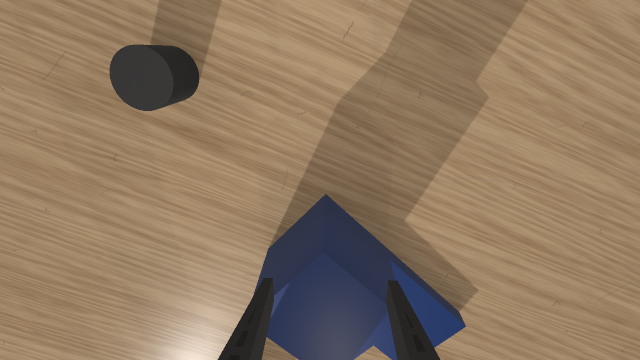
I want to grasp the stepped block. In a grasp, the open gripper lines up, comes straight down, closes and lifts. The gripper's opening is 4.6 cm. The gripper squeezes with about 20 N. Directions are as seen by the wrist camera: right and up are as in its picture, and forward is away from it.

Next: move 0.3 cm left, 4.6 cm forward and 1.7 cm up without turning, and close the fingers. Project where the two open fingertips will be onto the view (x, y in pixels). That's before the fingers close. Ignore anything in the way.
(279, 229) and (364, 231)

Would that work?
No.
